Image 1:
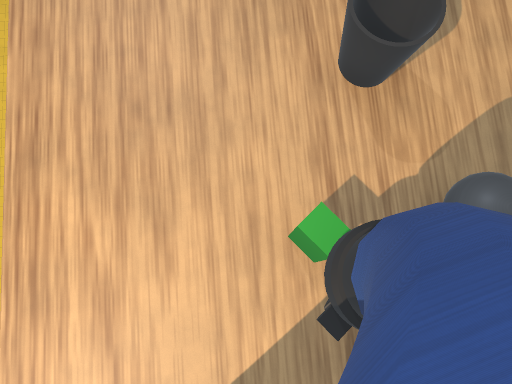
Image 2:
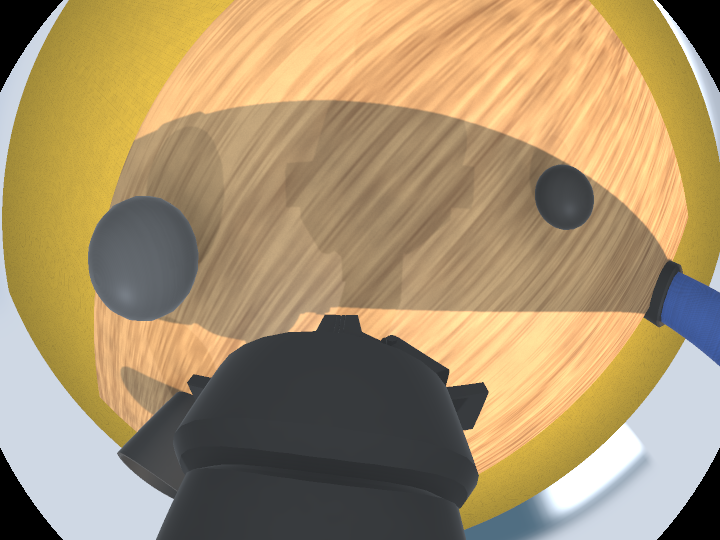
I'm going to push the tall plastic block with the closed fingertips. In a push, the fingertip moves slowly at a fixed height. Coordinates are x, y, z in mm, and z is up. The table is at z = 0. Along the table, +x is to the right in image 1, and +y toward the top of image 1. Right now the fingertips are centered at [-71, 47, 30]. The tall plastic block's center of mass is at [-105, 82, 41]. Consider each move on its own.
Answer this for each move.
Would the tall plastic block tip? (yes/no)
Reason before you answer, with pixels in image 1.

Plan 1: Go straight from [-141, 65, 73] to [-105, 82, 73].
Center of mass: [317, 235]
Path: [276, 253] to [323, 231]
The push is 73 mm up, and the edge of the base is 15 mm past the center of mass.
Tipping takes table friction over about 0.2, and most tables have more.
Answer: yes

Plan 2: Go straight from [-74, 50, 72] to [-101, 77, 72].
Center of mass: [317, 235]
Path: [367, 274] to [329, 236]
The push is 72 mm up, and the edge of the base is 17 mm past the center of mass.
Tipping takes table friction over about 0.2, and most tables have more.
Answer: yes
